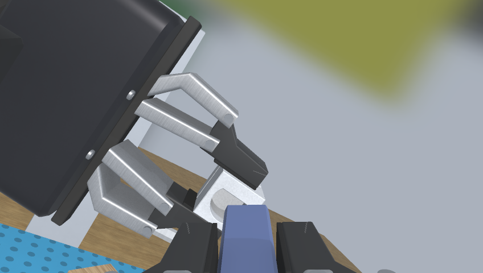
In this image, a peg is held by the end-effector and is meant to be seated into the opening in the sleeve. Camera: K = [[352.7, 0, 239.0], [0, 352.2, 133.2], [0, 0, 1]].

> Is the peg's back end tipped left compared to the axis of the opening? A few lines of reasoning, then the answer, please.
Tip at (246, 216)
30 mm back along its center line: (247, 261)
If it were straight, that would be at (252, 254)
The difference has a component of 5.2 px left
At about 3.18 px/mm, that's 5.2 / 3.18 = 1.6 mm
Its back end leans asin(1.6 / 30) = 3° that way, so its tip points right
So: yes
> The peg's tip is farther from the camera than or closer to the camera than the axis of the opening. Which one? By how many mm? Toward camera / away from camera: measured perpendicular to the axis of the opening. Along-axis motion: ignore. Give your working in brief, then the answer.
Tip at (246, 216), opening at (229, 206)
Gap along the axis ≈ 28.4 mm
Pushed straight in, it lands at (243, 193)
Its miss has a component of 11.7 px closer to the camera
Scale that way ≈ 2.0 px/mm
Offset = 11.7 / 2.0 = 5.8 mm
So: 5.8 mm closer
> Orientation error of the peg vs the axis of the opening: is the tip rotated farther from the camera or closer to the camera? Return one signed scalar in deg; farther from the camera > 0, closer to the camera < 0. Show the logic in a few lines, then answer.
Tip at (246, 216)
30 mm back along its center line: (247, 261)
If it were straight, that would be at (252, 254)
The difference has a component of 6.5 px farther from the camera
At about 2.95 px/mm, that's 6.5 / 2.95 = 2.2 mm
Its back end leans asin(2.2 / 30) = 4° that way, so its tip points closer to the camera
So: -4
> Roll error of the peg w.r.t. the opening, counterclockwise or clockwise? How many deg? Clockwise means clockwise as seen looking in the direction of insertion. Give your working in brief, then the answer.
Across its tip, its midline runs from (224, 217) to (269, 216)
Matched to the opening, that would run from (228, 204) to (264, 229)
So it's rolled about 37° counterclockwise
So: 37° counterclockwise
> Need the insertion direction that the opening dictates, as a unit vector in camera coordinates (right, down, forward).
[-0.03, -0.16, 0.99]
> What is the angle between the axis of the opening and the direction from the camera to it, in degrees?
21
